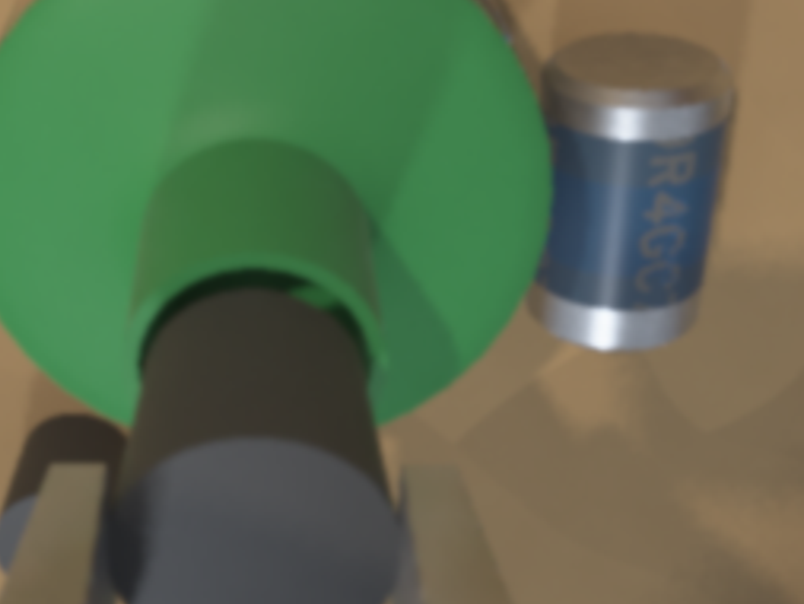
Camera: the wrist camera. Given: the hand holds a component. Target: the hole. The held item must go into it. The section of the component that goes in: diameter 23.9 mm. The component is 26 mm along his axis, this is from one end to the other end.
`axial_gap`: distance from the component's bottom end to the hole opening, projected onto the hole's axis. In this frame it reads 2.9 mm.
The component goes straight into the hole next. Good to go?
Yes. It's lined up and straight, so slide it straight in.
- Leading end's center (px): [253, 384]
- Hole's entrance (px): [254, 369]
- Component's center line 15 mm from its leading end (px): [253, 476]
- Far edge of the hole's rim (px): [254, 462]
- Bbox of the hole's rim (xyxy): [137, 268, 371, 462]
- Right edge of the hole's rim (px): [371, 369]
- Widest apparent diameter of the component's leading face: 219 px
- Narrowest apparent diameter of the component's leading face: 181 px
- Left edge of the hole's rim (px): [137, 369]
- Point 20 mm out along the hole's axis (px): [254, 491]
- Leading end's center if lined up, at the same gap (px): [254, 385]
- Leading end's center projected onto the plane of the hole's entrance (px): [253, 368]
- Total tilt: 0 degrees
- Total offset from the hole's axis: 0.01 cm
